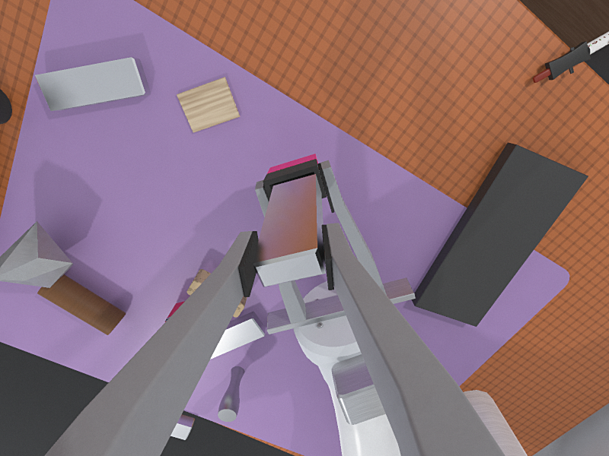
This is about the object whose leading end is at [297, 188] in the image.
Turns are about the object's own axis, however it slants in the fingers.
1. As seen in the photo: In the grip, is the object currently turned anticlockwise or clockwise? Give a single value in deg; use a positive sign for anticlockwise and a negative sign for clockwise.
11.1
